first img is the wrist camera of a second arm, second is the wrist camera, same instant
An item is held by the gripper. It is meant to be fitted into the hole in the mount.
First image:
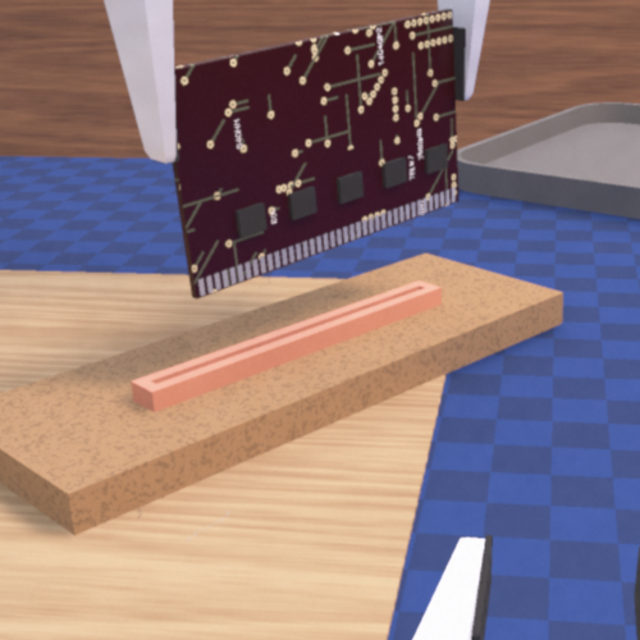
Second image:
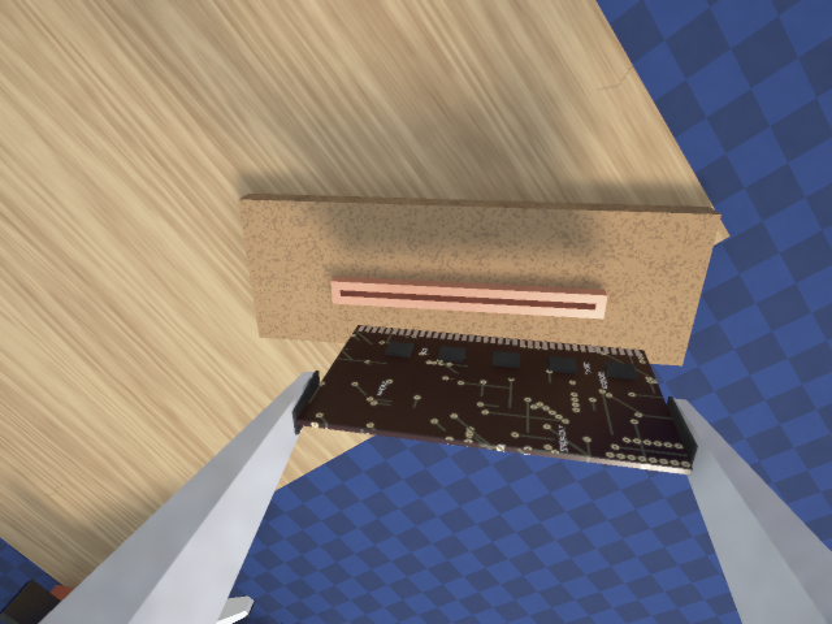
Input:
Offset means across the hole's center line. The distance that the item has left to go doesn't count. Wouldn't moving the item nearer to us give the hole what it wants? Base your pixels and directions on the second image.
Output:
Yes
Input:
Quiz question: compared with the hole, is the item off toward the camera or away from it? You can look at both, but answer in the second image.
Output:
Away from it
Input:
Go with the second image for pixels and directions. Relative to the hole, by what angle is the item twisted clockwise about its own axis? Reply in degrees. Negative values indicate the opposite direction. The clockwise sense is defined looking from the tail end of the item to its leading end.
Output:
0.0
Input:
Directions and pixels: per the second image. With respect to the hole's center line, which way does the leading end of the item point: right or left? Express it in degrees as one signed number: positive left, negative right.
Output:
-3.1
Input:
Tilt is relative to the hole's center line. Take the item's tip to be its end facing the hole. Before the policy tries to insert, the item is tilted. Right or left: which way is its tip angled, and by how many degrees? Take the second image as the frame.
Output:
Right, 3.1 degrees
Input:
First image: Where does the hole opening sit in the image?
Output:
(301, 329)
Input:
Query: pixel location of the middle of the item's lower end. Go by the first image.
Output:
(338, 245)
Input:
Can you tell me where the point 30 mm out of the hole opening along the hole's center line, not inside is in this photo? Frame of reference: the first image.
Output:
(293, 202)
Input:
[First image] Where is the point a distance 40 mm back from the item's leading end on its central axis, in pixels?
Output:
(322, 65)
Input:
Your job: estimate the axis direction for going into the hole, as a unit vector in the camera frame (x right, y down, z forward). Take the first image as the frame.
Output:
[0.01, 0.91, 0.41]
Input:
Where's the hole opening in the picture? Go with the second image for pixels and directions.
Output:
(464, 299)
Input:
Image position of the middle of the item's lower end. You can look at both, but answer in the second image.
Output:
(494, 339)
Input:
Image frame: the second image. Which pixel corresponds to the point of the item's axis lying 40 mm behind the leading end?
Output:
(483, 427)
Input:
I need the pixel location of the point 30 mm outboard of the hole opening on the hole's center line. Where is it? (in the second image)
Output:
(457, 346)
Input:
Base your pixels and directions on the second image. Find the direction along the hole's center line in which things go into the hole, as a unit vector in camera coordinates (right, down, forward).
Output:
[0.14, -0.43, 0.89]
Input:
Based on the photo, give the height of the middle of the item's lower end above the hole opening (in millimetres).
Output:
18.7 mm
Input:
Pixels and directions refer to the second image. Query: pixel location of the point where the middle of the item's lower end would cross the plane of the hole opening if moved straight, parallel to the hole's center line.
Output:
(494, 310)
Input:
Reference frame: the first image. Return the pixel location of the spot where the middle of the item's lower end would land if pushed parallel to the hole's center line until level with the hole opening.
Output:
(341, 322)
